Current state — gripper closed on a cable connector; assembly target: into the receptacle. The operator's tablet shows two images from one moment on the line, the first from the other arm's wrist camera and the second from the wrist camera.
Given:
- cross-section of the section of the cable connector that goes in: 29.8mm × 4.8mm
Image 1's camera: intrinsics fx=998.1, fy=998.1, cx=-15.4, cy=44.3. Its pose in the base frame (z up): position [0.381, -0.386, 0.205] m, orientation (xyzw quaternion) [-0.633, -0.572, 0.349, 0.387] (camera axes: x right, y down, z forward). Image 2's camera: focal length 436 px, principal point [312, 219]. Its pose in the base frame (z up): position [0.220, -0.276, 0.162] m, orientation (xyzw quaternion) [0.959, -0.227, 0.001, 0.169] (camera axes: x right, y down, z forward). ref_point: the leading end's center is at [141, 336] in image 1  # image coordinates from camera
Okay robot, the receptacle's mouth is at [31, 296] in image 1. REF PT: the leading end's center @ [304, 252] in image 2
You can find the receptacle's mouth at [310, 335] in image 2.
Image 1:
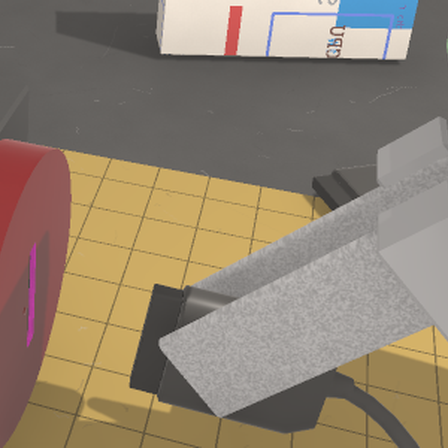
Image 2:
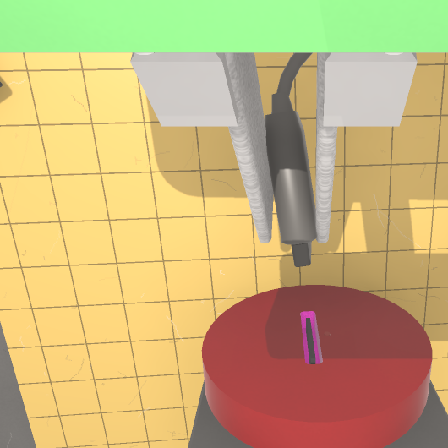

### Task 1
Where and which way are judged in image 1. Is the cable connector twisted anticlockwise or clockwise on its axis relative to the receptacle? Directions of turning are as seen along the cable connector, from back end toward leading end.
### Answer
clockwise

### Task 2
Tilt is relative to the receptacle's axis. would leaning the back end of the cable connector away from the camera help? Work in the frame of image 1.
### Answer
no

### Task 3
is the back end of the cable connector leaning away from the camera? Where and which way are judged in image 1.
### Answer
yes

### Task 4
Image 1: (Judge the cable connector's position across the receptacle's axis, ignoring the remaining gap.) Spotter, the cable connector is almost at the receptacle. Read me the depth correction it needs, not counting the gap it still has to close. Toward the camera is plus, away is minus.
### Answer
+5.3 mm

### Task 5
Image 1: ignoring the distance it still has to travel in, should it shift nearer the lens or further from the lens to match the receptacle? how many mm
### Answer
nearer the lens, 5.3 mm
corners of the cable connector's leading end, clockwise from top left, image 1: [154, 281], [153, 293], [128, 389], [130, 376]
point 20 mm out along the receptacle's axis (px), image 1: [110, 315]
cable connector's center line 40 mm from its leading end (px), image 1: [308, 378]
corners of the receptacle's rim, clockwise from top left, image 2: [300, 311], [314, 311], [323, 363], [305, 364]
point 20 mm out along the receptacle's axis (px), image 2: [311, 280]
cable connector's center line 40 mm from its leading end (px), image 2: [284, 127]
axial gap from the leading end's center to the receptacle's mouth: 2.76 cm
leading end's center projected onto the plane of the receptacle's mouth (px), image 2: [304, 325]
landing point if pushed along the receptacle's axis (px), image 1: [33, 308]
